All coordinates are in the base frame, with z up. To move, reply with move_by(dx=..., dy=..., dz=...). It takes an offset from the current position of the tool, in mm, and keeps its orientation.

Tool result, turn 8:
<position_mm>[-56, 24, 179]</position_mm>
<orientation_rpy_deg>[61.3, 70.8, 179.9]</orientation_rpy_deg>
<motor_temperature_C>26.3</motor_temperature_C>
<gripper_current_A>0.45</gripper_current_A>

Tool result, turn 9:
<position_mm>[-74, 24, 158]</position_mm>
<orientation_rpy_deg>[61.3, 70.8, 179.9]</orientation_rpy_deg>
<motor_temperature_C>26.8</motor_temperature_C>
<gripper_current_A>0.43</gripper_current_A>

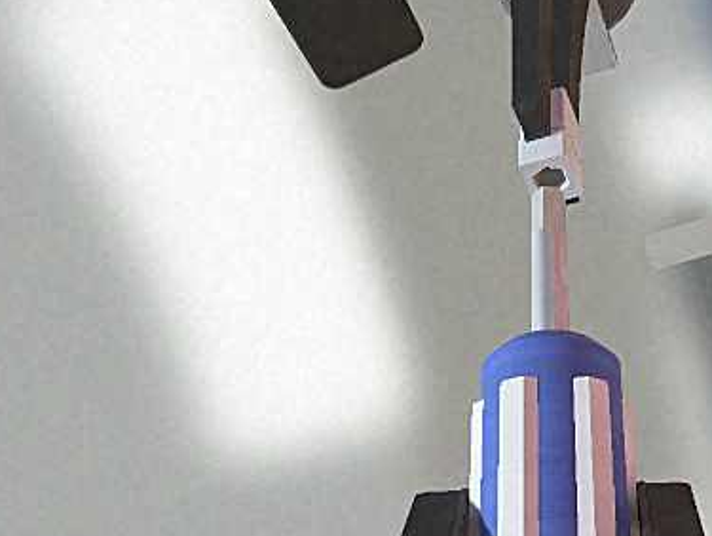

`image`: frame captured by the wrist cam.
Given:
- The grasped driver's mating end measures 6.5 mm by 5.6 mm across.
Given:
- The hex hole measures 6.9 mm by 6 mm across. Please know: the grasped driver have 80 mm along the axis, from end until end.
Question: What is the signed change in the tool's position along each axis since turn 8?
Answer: [-18, 0, -21]
